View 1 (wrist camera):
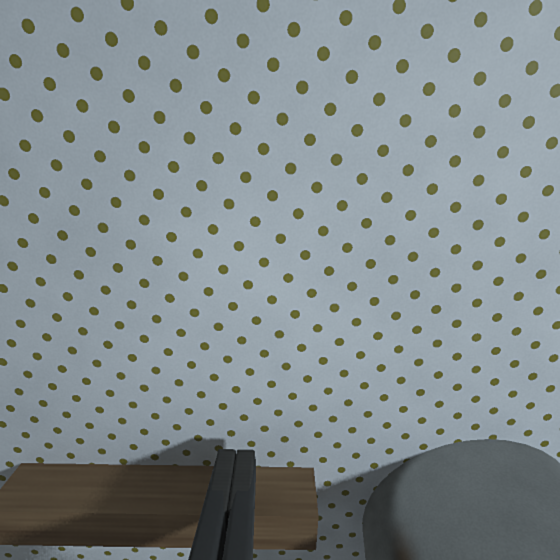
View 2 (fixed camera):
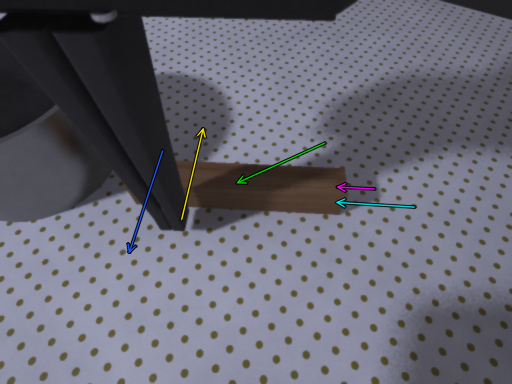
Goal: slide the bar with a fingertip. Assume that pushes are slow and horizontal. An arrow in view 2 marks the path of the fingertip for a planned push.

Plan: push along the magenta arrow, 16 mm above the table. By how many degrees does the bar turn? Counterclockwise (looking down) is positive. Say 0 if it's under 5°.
0
